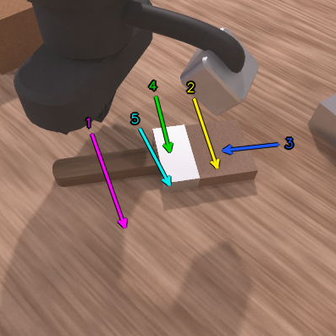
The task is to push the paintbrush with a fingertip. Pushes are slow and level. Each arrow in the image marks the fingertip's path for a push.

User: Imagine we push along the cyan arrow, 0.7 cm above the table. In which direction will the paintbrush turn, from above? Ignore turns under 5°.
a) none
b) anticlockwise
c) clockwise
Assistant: b

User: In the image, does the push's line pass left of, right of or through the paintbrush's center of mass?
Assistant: Left of it

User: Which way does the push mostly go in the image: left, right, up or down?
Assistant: down

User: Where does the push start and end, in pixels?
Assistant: From (140, 129) to (169, 184)
